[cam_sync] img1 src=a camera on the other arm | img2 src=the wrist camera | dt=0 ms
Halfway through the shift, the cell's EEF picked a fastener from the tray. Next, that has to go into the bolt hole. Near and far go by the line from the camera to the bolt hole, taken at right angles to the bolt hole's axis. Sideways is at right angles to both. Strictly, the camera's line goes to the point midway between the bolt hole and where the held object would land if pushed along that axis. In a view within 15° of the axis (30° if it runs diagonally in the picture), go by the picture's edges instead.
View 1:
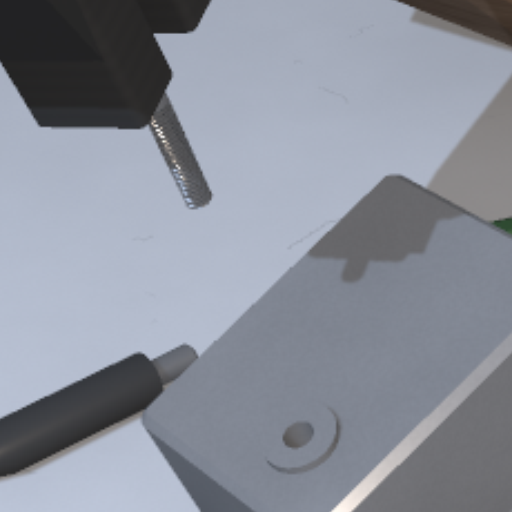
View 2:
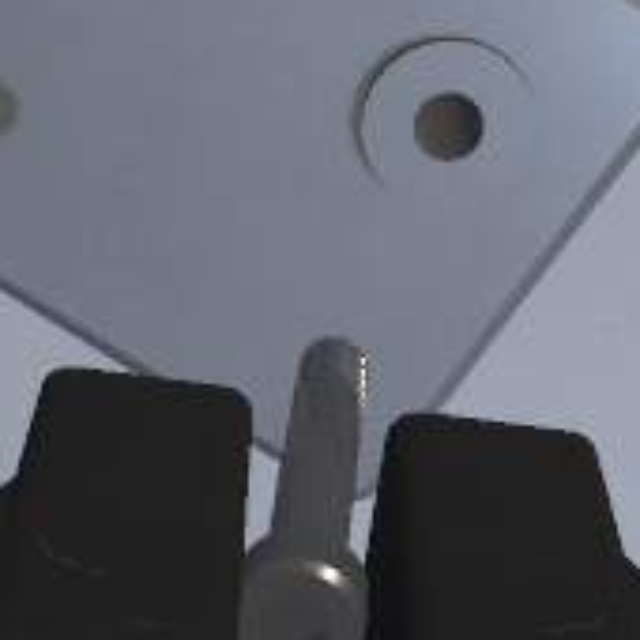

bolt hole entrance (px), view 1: (298, 434)
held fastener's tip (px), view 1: (199, 200)
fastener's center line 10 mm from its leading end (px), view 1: (173, 143)
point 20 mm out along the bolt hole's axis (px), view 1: (254, 353)
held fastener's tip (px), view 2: (333, 367)
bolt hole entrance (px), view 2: (448, 126)
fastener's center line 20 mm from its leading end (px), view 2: (311, 516)
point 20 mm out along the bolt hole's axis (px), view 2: (464, 211)
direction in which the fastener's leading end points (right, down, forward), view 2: [0.09, -0.40, 0.91]
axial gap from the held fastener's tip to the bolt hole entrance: 42.7 mm
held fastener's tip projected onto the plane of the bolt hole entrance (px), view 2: (331, 152)
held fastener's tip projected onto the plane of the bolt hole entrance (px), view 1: (299, 390)

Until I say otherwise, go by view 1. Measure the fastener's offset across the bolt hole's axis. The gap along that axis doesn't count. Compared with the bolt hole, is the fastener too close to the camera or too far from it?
Too far

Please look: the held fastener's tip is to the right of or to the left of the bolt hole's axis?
right

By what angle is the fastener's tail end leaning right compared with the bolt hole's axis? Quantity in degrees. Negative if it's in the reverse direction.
2.3

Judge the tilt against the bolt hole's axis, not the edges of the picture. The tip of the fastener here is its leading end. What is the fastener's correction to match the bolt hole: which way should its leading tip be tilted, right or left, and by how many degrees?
Right, 2.3 degrees
